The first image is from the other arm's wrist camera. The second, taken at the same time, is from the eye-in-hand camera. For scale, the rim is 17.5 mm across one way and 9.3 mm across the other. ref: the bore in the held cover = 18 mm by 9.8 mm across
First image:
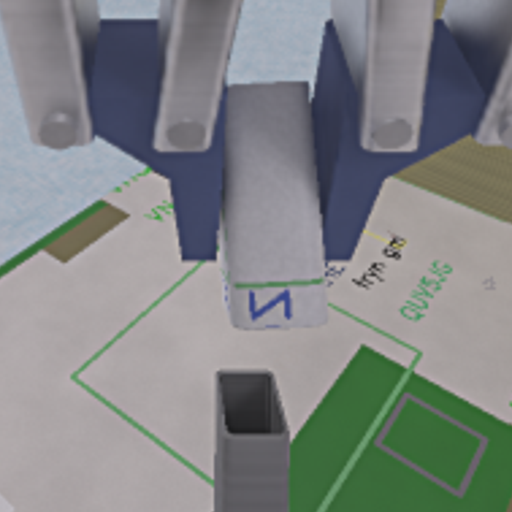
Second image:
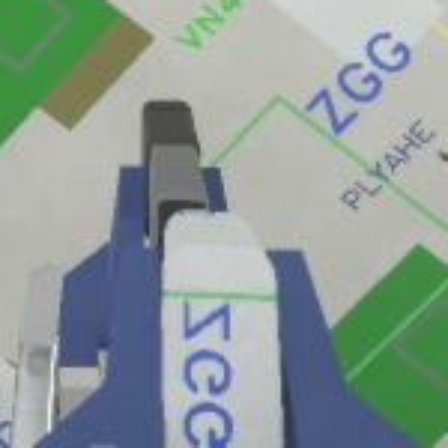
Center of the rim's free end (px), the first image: (250,402)
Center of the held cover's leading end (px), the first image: (272,312)
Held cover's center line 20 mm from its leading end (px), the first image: (262,174)
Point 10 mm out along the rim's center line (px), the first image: (251,338)
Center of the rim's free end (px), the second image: (181,250)
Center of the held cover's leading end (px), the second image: (208,293)
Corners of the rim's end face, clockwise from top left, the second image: (154,193), (209,194), (209,308), (153,306)
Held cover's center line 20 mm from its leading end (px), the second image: (215,327)
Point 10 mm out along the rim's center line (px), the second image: (186,280)
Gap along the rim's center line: 13.8 mm
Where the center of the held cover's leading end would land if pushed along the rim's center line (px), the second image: (200,250)
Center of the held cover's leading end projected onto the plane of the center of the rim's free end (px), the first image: (270,401)
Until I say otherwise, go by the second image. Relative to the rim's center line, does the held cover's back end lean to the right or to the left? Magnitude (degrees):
0°
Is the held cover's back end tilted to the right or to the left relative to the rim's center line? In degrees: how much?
0°
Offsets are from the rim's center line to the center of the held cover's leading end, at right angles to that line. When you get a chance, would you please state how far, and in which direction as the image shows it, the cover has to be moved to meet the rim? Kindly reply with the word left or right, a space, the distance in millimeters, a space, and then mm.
left 3.0 mm
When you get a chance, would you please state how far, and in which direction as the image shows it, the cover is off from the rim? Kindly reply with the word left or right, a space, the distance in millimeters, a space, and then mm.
right 3.0 mm
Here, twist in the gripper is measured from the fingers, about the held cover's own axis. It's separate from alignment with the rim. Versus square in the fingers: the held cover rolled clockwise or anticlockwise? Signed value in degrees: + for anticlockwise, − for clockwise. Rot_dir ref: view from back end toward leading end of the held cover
0
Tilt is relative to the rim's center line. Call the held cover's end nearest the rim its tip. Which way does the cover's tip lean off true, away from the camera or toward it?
Away
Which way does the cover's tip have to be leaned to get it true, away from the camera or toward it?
Toward
